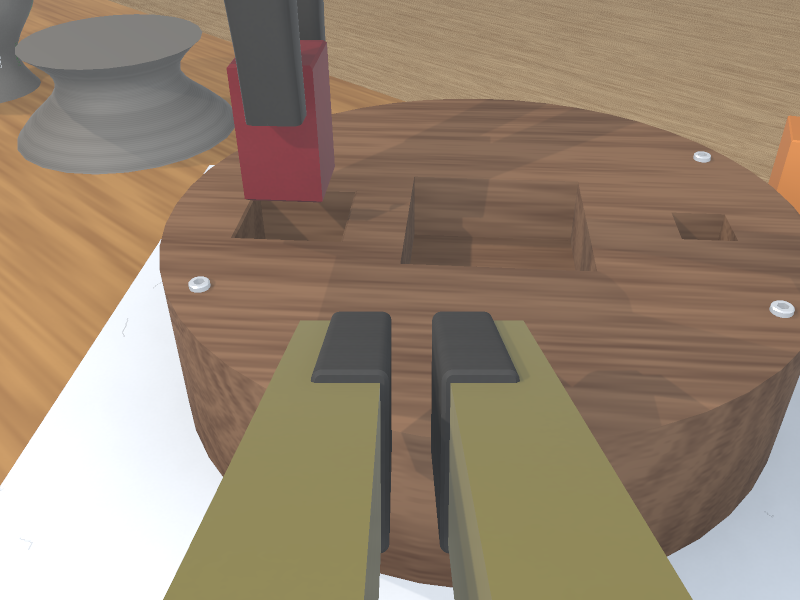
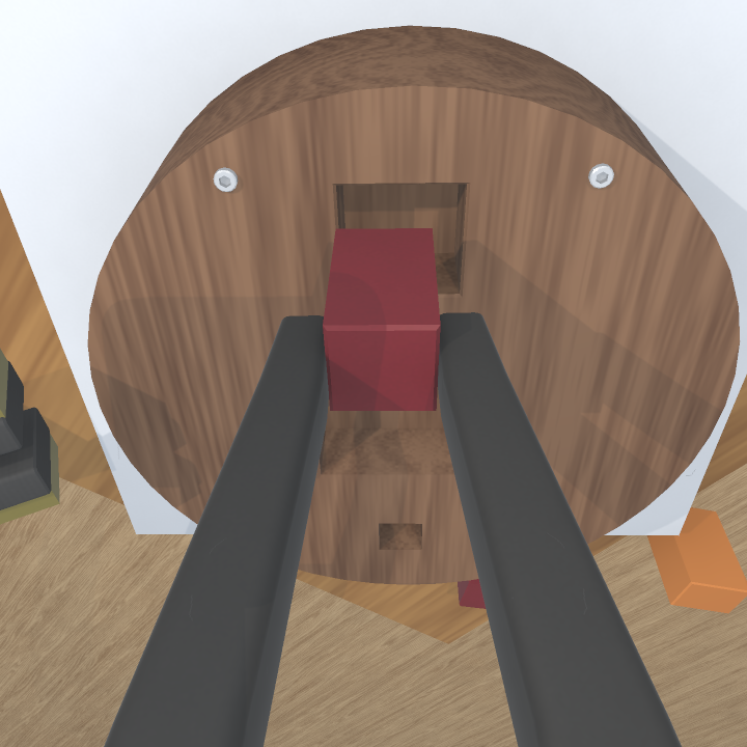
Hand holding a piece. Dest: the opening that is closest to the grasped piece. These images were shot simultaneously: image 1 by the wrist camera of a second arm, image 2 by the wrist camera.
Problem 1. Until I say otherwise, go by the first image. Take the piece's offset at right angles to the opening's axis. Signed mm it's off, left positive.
0.8 mm
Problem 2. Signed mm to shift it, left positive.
-0.8 mm
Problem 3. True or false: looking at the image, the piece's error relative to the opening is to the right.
False
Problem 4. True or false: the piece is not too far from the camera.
True
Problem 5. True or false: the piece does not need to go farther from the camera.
False
